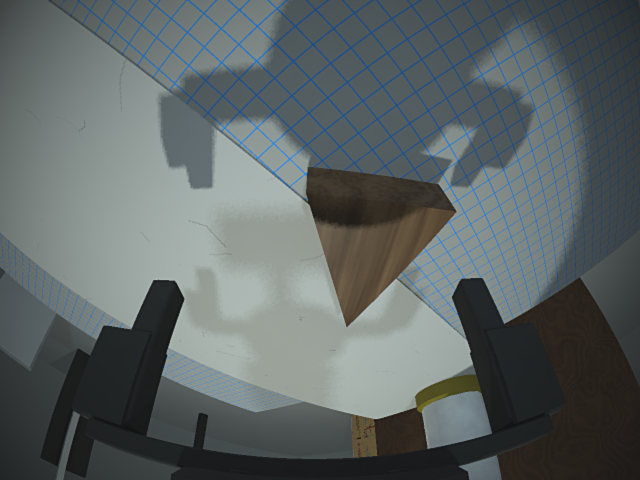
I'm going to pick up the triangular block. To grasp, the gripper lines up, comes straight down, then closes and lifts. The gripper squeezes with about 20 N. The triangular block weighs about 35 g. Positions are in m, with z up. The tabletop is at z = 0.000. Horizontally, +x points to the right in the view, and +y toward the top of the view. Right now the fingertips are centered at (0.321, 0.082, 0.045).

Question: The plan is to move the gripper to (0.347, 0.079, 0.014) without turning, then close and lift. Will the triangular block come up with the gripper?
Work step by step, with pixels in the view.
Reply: Open fingertips: (256, 243) and (476, 241)
Their height above the table: 0.014 m
Way in: clear.
The fingers overlap it by 0.008 m from their tips.
Width at the pads: 0.045 m
Once gripped, the pads press on it about 20° from head-on.
Weight: about 35 g
Center of mass: (367, 240), 0.002 m horizontally from the middle of where it's gripped
The pads can hold that.
Answer: Yes

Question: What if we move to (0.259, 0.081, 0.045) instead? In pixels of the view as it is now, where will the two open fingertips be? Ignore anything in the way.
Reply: (77, 280) and (294, 291)

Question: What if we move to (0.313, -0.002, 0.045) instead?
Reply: (218, 374) and (393, 375)

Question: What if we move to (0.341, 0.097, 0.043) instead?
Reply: (220, 256) and (505, 253)

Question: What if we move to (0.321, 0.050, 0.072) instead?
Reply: (192, 382) and (445, 380)

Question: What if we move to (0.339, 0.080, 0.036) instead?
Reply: (229, 275) and (481, 271)

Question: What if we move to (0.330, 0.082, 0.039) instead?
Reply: (205, 278) and (467, 275)

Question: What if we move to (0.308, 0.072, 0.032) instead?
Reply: (173, 280) and (411, 280)
